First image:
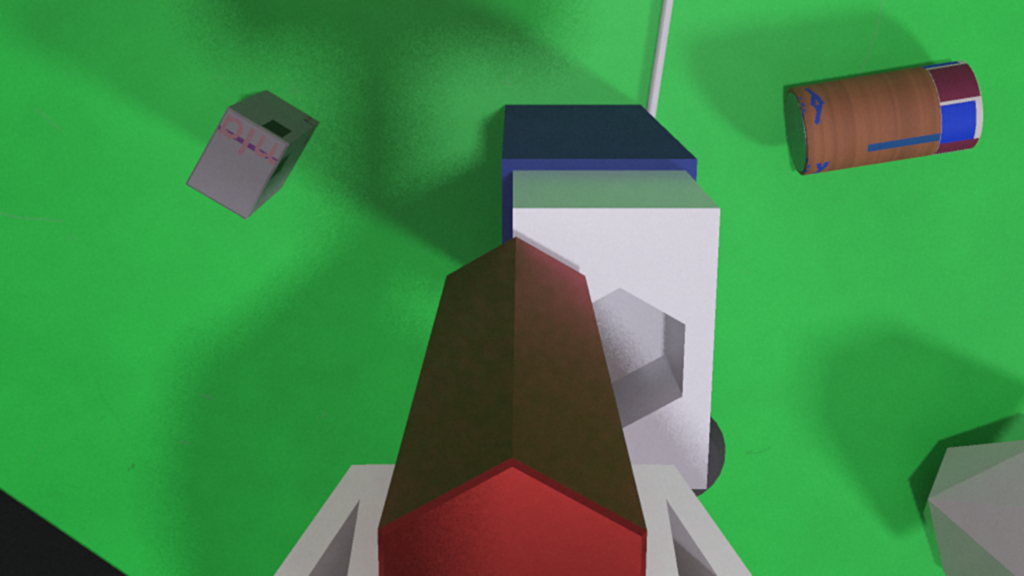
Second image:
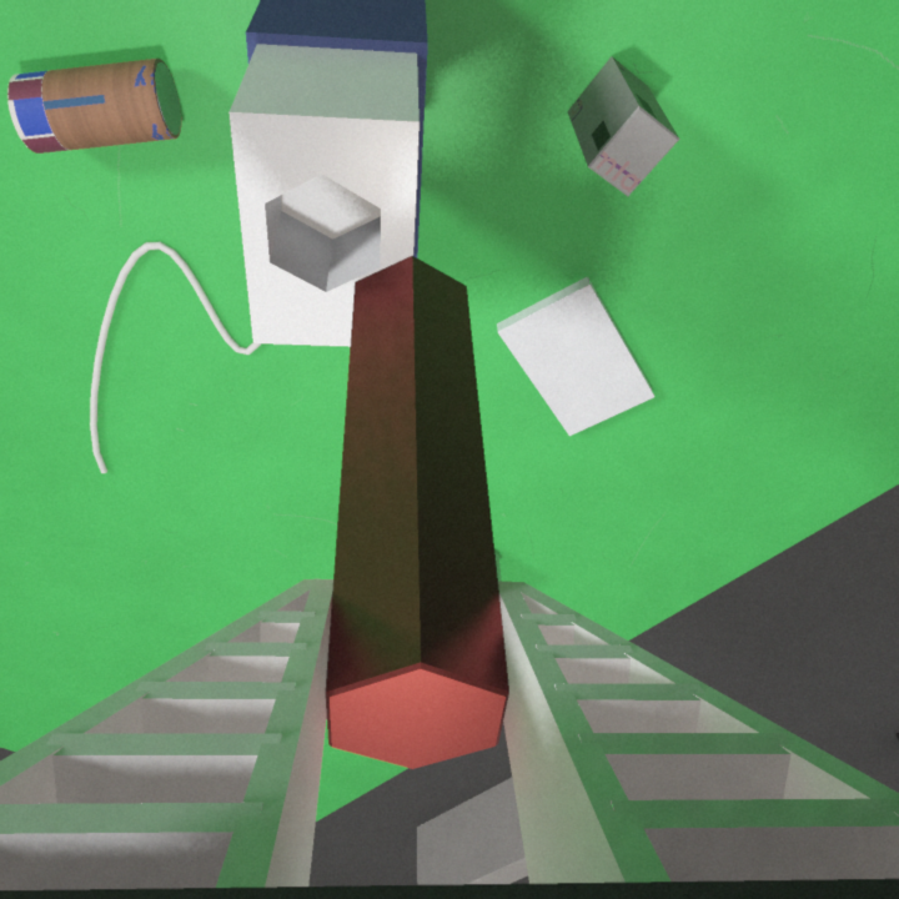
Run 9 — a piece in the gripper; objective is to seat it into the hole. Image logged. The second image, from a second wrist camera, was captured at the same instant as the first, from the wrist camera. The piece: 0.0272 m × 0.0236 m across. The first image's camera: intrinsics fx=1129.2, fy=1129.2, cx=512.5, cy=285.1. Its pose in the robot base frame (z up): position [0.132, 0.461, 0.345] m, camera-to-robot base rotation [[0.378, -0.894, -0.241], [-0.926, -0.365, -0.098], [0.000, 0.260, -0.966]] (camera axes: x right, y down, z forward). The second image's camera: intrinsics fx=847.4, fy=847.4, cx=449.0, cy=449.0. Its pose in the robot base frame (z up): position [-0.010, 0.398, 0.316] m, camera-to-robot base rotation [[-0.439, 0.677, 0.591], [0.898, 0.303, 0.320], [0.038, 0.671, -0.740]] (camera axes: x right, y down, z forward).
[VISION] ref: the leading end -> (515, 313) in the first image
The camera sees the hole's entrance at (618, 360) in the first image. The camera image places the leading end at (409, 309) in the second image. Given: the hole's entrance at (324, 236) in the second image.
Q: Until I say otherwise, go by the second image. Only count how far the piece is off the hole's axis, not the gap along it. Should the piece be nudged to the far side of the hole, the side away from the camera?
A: No
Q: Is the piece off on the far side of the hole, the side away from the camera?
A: Yes
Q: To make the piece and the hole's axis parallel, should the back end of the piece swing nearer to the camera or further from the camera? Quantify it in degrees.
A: Nearer, 1°
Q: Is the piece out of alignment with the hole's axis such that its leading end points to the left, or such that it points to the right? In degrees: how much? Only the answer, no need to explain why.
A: 0°
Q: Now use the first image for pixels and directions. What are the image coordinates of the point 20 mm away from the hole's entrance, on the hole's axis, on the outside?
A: (629, 400)
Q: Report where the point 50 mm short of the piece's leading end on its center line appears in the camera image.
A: (514, 416)
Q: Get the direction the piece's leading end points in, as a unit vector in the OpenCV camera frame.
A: [0.01, -0.24, 0.97]
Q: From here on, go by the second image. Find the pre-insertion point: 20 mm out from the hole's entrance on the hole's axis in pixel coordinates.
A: (316, 285)
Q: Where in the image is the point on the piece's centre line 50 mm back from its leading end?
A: (412, 473)
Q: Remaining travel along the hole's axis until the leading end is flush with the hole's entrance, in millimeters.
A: 9.1 mm
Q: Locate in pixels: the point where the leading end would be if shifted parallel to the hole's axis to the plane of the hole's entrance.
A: (409, 287)
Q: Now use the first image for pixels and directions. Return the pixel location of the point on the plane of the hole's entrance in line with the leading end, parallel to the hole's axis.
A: (515, 299)
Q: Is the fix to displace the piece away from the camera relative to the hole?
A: Yes
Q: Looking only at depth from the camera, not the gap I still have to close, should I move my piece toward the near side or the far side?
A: Toward the far side.
